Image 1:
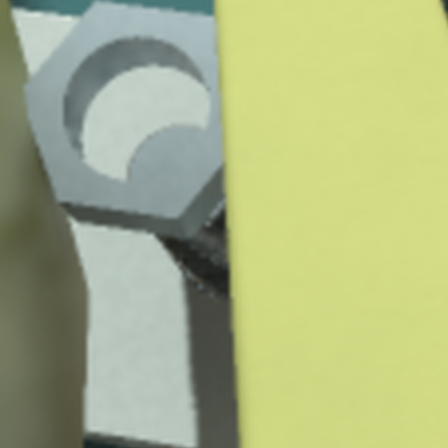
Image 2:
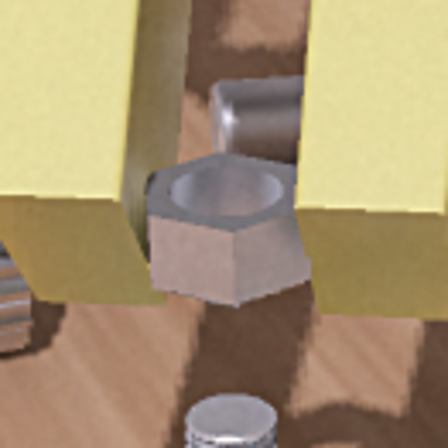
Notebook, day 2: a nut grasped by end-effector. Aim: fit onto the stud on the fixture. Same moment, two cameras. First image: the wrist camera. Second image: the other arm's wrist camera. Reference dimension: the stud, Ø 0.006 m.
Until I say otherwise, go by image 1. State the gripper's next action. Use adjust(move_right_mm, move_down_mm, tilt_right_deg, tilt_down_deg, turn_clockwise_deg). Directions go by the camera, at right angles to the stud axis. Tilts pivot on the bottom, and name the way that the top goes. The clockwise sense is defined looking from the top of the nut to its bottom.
adjust(-0.1, -0.3, 0, 0, 0)

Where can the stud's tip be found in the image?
x=180, y=177

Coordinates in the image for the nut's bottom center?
x=151, y=134

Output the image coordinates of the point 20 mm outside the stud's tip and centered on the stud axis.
x=119, y=78

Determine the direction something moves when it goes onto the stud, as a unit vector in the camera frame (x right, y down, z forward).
[0.15, 0.26, 0.95]

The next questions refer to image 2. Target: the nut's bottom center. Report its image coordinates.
x=228, y=266

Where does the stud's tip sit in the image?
x=231, y=415

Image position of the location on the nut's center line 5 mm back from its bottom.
x=226, y=192

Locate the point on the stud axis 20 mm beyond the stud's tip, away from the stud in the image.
x=224, y=125

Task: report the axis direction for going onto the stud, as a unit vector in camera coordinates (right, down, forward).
[0.02, 0.83, 0.56]

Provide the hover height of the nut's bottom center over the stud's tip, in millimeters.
10.6 mm

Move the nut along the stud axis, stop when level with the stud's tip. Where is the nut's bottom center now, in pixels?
x=231, y=413

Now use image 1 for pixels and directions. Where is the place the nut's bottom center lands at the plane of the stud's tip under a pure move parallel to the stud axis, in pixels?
x=181, y=181

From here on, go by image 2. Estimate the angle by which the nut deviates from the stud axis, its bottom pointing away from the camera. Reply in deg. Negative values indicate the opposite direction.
+0.2

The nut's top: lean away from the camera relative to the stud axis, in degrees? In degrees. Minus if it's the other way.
-0.2
